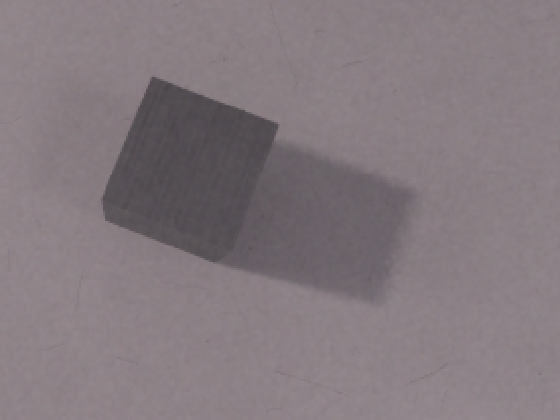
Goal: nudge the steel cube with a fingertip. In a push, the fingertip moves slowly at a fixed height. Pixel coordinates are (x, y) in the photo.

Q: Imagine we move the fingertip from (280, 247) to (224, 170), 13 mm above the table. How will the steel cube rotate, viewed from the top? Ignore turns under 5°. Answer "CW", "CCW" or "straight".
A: CCW
